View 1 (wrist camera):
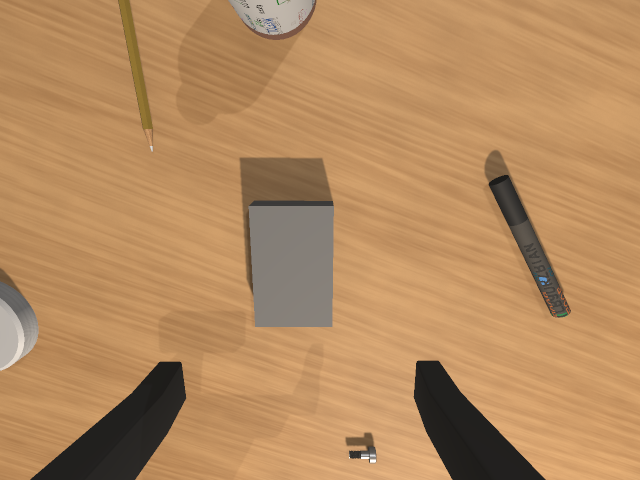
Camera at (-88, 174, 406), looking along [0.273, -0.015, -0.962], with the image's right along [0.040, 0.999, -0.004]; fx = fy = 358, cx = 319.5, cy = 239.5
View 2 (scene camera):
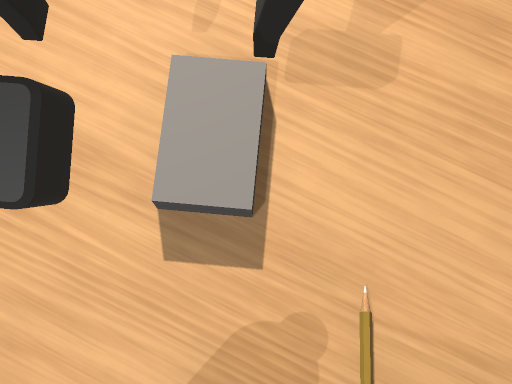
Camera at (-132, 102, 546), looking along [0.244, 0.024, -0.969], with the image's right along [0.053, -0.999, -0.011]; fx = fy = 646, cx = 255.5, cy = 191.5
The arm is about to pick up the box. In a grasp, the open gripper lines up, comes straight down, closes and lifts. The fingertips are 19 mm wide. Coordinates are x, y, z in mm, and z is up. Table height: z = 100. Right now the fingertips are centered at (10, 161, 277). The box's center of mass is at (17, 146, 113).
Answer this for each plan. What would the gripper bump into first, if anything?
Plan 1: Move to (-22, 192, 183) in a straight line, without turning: Nothing
